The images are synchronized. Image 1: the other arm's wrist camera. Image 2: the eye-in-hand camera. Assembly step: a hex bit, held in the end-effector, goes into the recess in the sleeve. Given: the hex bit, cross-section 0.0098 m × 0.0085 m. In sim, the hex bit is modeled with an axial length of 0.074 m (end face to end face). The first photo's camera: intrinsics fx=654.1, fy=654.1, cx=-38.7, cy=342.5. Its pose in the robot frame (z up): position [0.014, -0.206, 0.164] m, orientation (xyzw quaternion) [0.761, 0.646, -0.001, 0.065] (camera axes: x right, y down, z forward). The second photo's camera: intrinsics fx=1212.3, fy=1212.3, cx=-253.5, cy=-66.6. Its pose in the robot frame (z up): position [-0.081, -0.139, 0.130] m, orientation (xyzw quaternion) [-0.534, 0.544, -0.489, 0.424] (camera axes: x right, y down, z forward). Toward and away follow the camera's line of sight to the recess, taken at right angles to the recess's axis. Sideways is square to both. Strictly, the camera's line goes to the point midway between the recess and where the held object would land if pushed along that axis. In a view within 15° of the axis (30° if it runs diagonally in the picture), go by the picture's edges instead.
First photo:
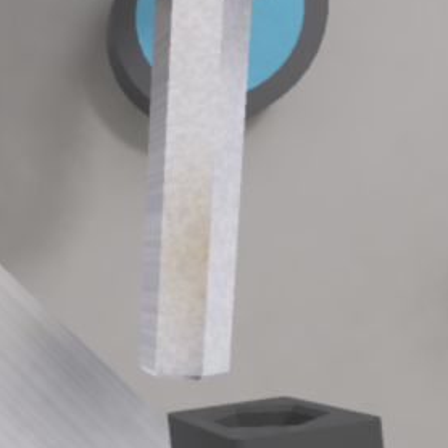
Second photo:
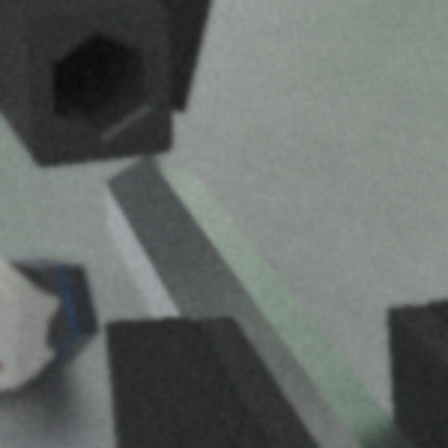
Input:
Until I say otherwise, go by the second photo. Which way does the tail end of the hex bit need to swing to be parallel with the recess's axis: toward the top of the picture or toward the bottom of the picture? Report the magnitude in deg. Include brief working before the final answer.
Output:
Tip at x=150, y=200
20 mm back along its center line: x=205, y=285
If it were straight, that would be at x=238, y=302
The difference has a component of 15.6 px toward the top of the picture
At about 11.45 px/mm, that's 15.6 / 11.45 = 1.4 mm
Its tail end leans asin(1.4 / 20) = 4° that way, so its tip points toward the bottom of the picture
So: Down, 4°
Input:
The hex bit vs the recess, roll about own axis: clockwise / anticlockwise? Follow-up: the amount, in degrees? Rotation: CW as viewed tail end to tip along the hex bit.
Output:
0°
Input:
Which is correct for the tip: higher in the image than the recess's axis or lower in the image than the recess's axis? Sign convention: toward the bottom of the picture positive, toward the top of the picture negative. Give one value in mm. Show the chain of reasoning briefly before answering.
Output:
Tip at x=150, y=200, recess at x=100, y=86
Gap along the axis ≈ 3.6 mm
Pushed straight in, it lands at x=137, y=186
Its miss has a component of 100.0 px toward the bottom of the picture
Scale that way ≈ 9.59 px/mm
Offset = 100.0 / 9.59 = 10.4 mm
So: 10.4
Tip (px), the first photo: x=182, y=373
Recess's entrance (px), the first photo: x=262, y=415
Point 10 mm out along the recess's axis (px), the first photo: x=252, y=315
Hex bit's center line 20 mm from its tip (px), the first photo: x=191, y=195
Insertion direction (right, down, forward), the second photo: [-0.03, -0.19, 0.98]
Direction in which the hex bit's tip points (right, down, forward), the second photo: [0.11, -0.13, 0.99]
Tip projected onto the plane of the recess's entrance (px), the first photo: x=185, y=404
